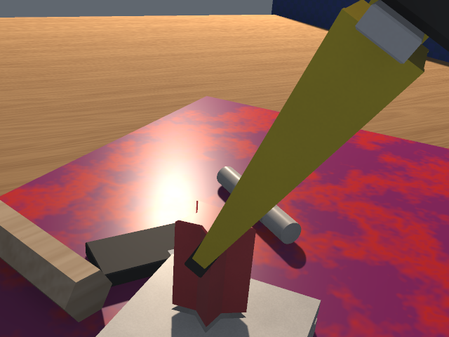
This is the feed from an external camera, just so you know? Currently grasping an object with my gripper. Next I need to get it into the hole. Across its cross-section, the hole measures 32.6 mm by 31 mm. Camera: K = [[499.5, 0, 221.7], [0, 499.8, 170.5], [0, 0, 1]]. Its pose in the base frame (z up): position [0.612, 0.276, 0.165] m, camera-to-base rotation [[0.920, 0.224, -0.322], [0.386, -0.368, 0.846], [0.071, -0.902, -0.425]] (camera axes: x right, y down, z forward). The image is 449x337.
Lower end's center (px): [210, 301]
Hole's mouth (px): [209, 305]
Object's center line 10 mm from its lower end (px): [211, 282]
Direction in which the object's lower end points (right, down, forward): [-0.07, 0.90, 0.42]
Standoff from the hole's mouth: 2.1 mm
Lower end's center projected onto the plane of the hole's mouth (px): [210, 305]

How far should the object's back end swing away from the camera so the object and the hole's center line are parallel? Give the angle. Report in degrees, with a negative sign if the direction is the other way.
0.0

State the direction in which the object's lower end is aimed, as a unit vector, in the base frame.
[0.00, 0.00, -1.00]

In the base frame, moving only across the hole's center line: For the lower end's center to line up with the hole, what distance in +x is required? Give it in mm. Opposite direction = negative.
0.0

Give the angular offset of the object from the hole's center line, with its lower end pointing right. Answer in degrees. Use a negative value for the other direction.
0.0

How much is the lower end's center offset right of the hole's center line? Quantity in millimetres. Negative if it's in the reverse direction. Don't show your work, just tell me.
0.0
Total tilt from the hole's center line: 0.0°
